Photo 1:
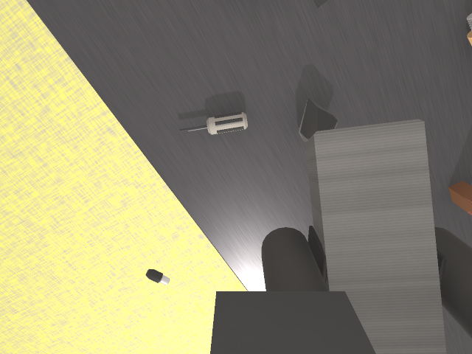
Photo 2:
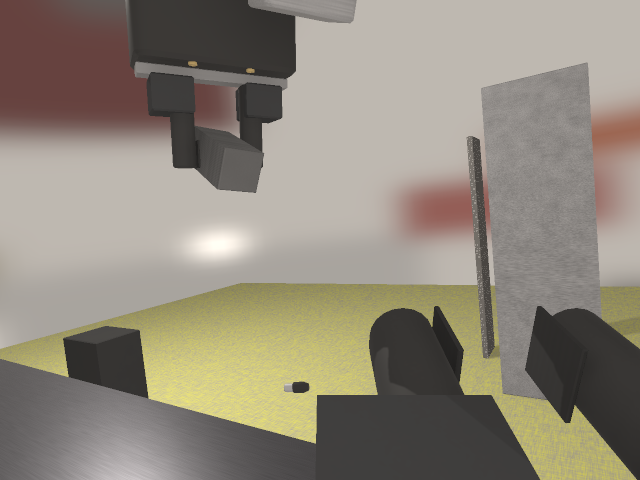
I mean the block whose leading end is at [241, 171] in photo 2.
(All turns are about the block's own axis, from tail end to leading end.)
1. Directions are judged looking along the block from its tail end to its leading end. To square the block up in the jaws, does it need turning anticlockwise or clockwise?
Clockwise
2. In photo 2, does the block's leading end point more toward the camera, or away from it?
Toward
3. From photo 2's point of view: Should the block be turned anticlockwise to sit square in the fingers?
Yes
